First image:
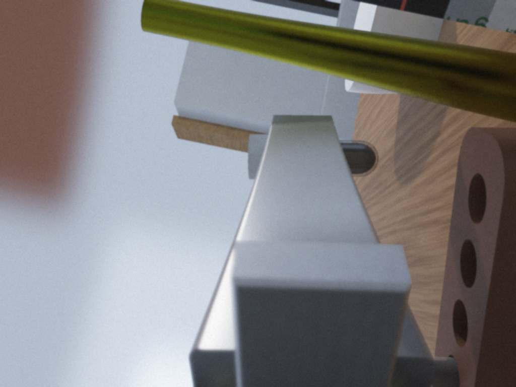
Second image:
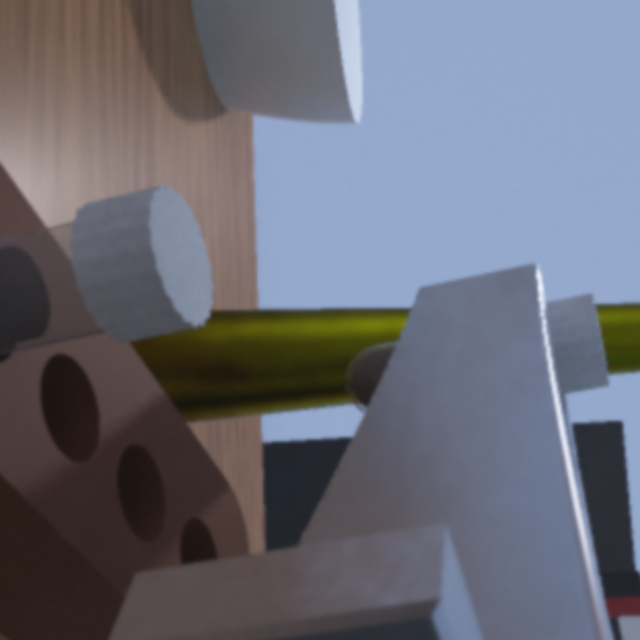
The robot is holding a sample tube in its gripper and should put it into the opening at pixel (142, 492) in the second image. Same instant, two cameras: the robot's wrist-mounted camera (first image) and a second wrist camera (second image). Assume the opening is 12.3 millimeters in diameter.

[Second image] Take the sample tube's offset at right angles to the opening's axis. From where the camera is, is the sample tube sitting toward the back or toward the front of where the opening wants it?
back

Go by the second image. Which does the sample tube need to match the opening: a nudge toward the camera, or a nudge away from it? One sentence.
It needs a nudge toward the camera.

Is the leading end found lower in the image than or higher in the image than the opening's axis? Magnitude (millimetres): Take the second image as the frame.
Higher, 9 mm

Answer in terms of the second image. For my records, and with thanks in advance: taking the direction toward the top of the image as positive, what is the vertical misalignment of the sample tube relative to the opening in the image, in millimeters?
+9 mm

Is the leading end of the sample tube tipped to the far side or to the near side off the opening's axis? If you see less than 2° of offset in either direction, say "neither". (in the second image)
neither
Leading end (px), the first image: (378, 158)
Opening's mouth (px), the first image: (468, 263)
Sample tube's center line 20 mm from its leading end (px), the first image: (309, 157)
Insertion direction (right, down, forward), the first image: [1.00, 0.02, -0.06]
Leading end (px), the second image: (347, 388)
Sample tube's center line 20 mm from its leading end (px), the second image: (478, 363)
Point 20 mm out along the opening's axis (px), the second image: (296, 465)
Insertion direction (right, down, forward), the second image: [-0.96, 0.18, 0.20]
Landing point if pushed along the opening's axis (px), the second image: (226, 411)
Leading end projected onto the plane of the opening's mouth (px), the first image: (445, 160)

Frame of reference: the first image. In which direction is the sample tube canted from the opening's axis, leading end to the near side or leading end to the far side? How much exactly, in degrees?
0°
